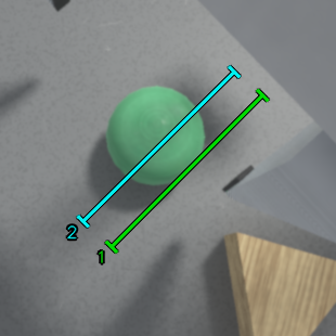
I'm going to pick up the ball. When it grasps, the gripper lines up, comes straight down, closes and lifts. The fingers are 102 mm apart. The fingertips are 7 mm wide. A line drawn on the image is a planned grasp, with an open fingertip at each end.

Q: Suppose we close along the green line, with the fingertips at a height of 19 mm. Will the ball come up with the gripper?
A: No
